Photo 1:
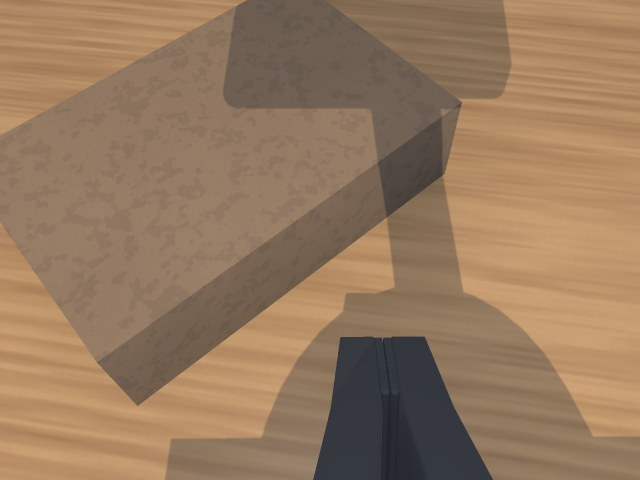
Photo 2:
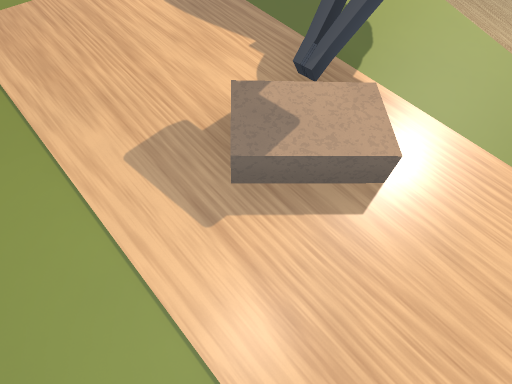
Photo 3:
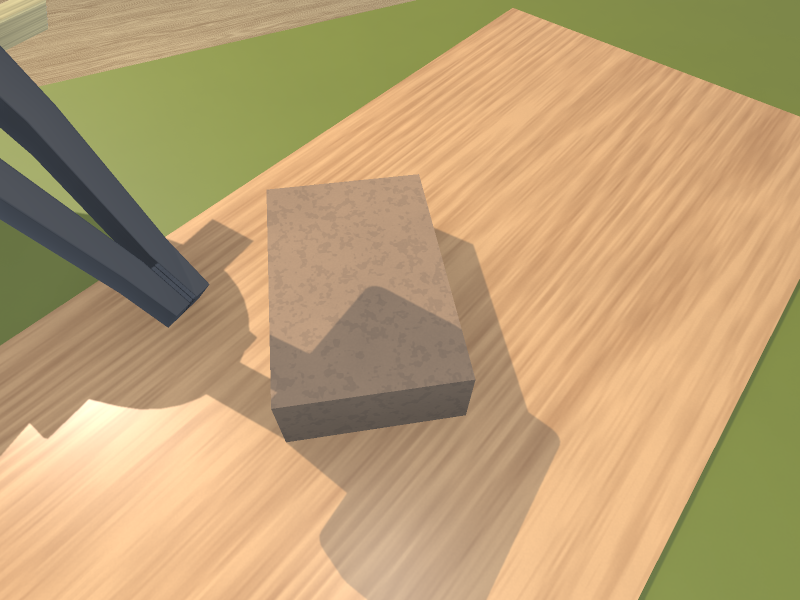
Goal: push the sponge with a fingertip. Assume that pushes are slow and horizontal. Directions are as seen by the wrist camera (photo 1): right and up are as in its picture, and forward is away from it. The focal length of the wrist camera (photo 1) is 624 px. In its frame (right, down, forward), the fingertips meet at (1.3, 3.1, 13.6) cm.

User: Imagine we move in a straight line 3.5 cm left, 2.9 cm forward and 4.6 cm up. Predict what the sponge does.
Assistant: It slides along with almost no turn.

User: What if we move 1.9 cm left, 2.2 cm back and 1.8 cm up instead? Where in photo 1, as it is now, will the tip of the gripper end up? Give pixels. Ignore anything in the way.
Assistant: (288, 312)
